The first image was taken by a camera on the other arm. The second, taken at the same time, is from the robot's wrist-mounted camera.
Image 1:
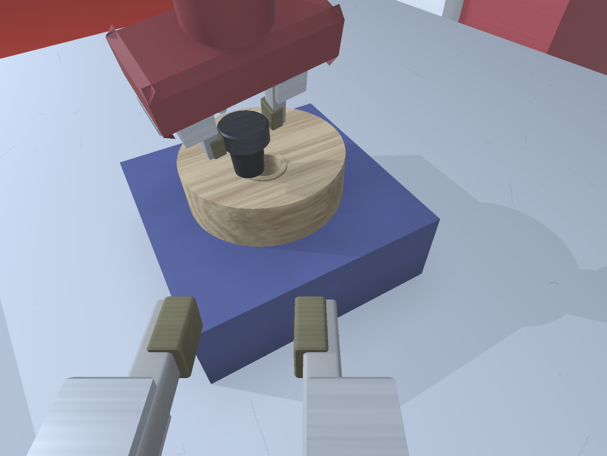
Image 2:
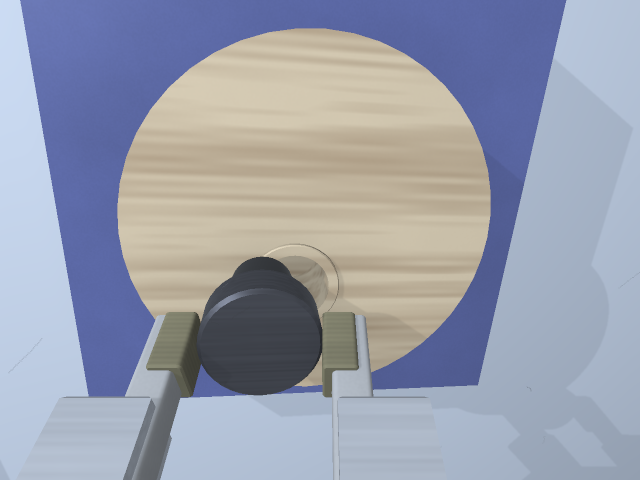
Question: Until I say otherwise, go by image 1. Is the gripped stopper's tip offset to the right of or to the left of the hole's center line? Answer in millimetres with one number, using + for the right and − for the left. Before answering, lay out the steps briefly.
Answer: Tip at (249, 168), hole at (264, 164)
Gap along the axis ≈ 0.2 mm
Pushed straight in, it lands at (249, 168)
Its miss has a component of 15.3 px to the left
Scale that way ≈ 1.48 px/mm
Offset = 15.3 / 1.48 = 10.3 mm
=> -10.3
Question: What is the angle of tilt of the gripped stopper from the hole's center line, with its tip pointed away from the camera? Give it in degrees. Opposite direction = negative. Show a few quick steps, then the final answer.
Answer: If it were straight, the gripped stopper would be seen about 52° from end-on
It's seen about 52° from end-on
Its tail end leans 52 - 52 = 0°
=> 0
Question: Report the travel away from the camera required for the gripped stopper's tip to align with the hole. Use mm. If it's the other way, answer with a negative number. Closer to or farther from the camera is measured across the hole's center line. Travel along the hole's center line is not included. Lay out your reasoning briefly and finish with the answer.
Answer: Image 1: tip at (249, 168), hole at (264, 164)
Image 2: tip at (262, 284), hole at (294, 288)
Let g be the gap along the axis, d the offset away from image 1's camera, and s the offset to the right in image 1
s ≈ -10.3 mm
In image 1 it looks -1.4 mm out along the axis: 0.79 g + 0.61 d + 0.01 s = -1.4
In image 2 it looks -2.6 mm out along the axis: 0.45 g - 0.78 d + 0.43 s = -2.6
Solving: g = 0.1 mm, d = -2.3 mm
=> 2.3
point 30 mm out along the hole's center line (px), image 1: (259, 126)
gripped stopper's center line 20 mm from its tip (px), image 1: (245, 143)
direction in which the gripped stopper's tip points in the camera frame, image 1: [0.01, 0.68, 0.74]
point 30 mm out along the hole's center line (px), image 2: (301, 339)
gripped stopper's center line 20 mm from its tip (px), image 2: (261, 316)
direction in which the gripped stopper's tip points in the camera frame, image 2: [-0.14, -0.35, 0.93]
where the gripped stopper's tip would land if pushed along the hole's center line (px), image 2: (262, 284)
